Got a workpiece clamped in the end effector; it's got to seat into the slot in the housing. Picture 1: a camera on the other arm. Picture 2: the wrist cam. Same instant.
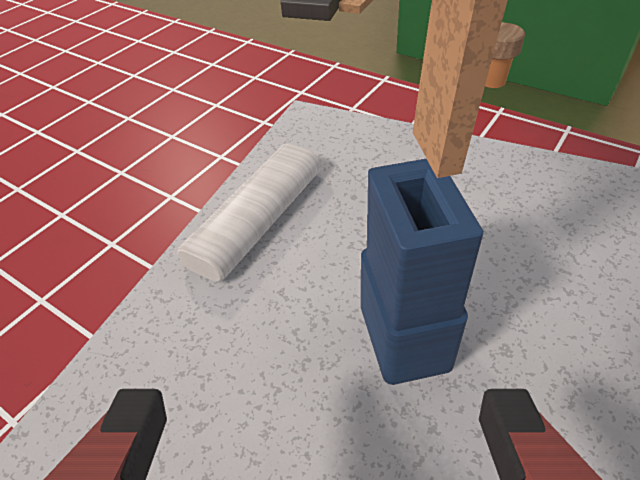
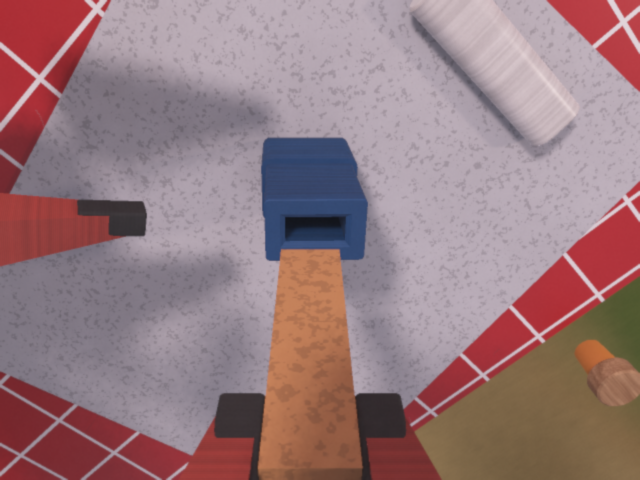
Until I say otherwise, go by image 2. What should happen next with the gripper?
Tilt the workpiece's rear end 3 degrees right, pivoting on its tip. Shift the workpiece 3.0 mm right. Then slide it straight in.
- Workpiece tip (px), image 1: [436, 152]
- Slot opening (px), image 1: [422, 198]
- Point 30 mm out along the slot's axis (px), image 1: [433, 105]
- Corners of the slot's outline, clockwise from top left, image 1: [395, 178], [425, 172], [451, 220], [418, 226]
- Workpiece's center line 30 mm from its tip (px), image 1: [458, 39]
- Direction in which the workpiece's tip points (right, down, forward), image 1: [0.02, 0.64, 0.77]
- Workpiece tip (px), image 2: [310, 258]
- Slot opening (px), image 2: [315, 231]
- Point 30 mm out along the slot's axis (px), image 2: [322, 275]
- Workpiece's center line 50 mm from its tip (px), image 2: [310, 368]
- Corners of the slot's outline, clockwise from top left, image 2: [285, 219], [346, 218], [345, 242], [285, 243]
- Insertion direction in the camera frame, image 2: [-0.06, -0.44, 0.89]
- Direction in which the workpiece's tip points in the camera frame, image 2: [0.00, -0.46, 0.89]
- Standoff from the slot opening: 17.9 mm
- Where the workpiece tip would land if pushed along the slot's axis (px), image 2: [307, 233]
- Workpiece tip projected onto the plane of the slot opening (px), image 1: [428, 204]
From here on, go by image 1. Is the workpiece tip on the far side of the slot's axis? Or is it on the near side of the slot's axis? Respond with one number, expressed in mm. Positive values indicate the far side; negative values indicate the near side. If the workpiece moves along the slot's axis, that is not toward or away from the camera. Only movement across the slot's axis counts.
-2.3
